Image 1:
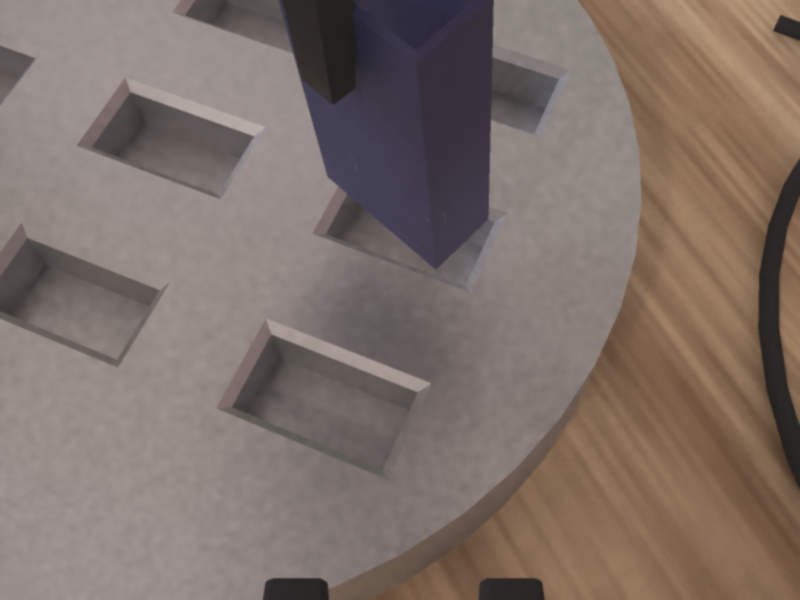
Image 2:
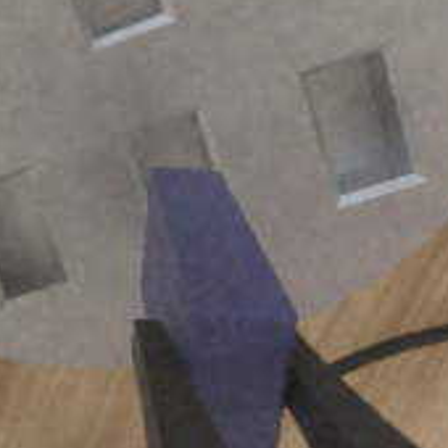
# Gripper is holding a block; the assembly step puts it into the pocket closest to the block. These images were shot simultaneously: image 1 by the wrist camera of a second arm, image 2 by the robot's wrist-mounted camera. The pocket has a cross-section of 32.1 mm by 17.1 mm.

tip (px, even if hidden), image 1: [407, 200]
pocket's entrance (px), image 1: [410, 223]
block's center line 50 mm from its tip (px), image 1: [384, 36]
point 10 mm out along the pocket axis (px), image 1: [410, 196]
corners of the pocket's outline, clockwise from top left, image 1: [358, 168], [495, 216], [466, 281], [324, 229]
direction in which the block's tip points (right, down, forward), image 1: [0.07, 0.39, 0.92]
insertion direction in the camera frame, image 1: [0.00, 0.46, 0.89]
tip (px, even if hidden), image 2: [178, 229]
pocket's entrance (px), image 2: [183, 186]
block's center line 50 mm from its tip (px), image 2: [216, 347]
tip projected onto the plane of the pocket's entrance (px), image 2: [160, 200]
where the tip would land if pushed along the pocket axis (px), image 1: [406, 248]
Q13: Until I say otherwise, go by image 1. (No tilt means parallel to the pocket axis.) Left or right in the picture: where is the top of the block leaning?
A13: Left
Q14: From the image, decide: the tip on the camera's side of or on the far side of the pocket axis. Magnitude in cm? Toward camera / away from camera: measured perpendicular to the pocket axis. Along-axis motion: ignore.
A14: camera's side, 0.63 cm
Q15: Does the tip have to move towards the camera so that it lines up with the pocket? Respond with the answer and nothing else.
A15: no
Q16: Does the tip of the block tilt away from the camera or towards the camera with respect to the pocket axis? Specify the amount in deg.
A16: away, 5°
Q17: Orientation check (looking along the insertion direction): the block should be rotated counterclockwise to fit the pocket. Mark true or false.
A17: True
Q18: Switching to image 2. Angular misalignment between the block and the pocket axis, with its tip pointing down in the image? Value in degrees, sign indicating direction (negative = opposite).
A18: -1
